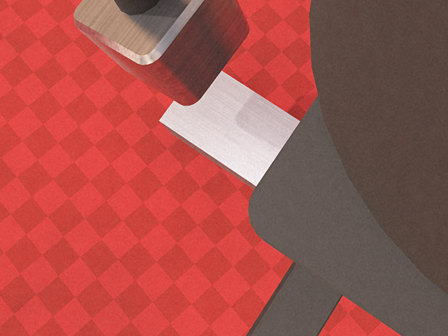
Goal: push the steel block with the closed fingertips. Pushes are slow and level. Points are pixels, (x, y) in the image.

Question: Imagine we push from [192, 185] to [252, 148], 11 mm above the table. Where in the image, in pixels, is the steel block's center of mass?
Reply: [233, 129]

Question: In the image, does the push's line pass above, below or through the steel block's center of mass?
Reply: Below it

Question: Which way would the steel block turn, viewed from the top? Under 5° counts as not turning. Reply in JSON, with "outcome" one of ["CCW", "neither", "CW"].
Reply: {"outcome": "CCW"}
